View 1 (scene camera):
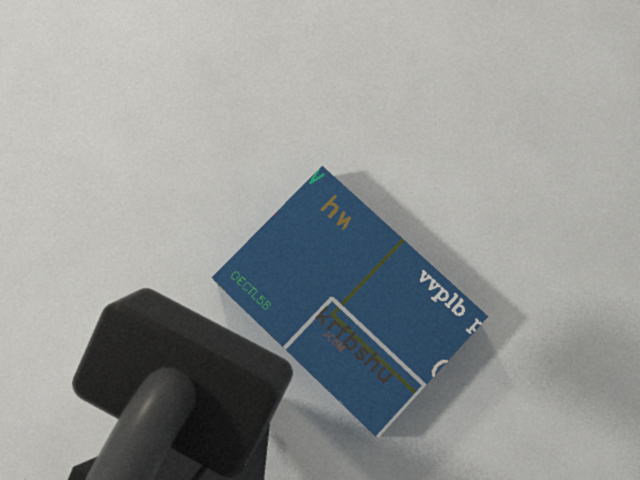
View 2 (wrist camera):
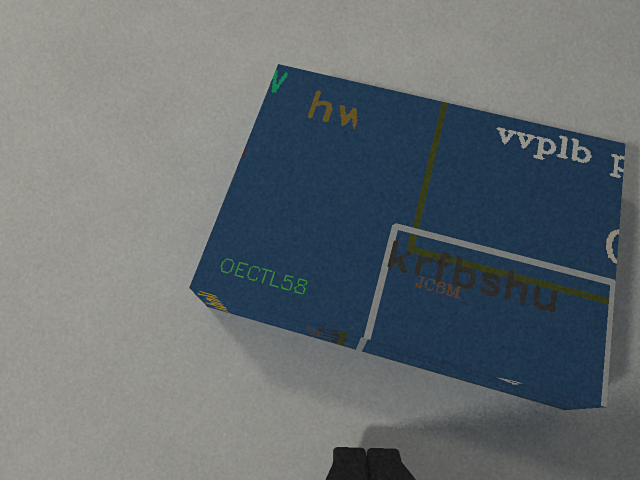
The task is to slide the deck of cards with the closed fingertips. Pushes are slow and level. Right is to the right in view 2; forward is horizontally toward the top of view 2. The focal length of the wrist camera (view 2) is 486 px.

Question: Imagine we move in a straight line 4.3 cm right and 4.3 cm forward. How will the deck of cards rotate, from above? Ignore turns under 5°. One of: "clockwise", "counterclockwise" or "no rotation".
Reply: counterclockwise

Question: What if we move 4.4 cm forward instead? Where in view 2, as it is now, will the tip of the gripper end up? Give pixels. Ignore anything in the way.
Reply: [359, 282]
